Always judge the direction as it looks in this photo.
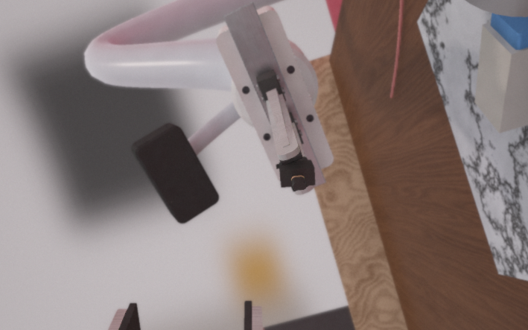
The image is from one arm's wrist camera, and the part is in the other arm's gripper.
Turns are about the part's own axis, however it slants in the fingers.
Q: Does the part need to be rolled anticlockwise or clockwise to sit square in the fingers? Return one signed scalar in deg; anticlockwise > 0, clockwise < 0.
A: 19
